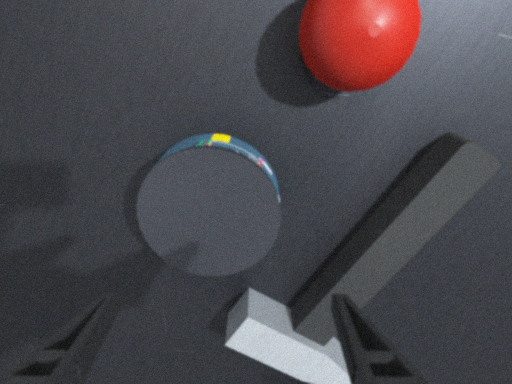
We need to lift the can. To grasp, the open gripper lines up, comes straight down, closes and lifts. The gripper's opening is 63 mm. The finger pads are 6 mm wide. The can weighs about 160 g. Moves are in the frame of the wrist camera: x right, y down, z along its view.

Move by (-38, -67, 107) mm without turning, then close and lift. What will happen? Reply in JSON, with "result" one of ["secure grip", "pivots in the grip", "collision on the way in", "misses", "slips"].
{"result": "collision on the way in"}

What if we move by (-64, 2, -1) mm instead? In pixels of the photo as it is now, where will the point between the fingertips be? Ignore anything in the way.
(8, 308)

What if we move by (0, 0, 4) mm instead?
(226, 297)
